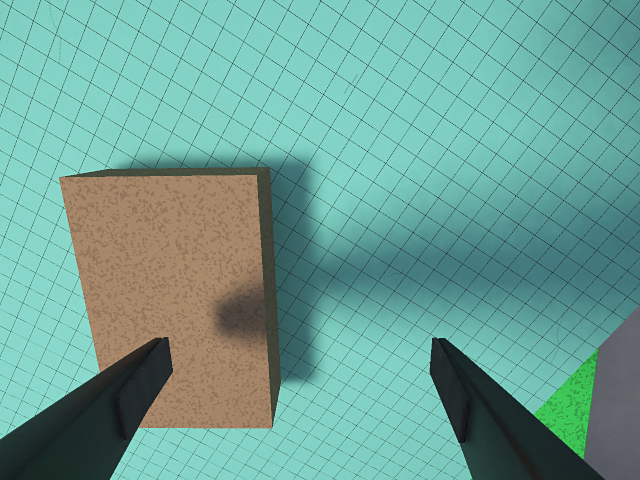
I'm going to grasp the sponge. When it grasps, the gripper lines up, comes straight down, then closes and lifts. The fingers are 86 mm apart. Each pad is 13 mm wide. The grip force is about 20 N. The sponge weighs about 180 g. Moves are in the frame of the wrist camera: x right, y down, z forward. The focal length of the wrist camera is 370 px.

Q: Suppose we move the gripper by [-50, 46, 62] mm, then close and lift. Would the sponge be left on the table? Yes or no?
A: Yes

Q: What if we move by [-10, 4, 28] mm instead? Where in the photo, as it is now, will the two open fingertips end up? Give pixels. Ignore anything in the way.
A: [175, 343] and [385, 343]

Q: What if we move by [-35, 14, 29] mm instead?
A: [115, 365] and [323, 366]

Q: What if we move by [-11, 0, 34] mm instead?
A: [177, 329] and [379, 329]

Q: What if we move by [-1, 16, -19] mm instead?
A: [140, 431] and [447, 434]

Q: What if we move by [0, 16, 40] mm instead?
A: [206, 363] and [402, 364]
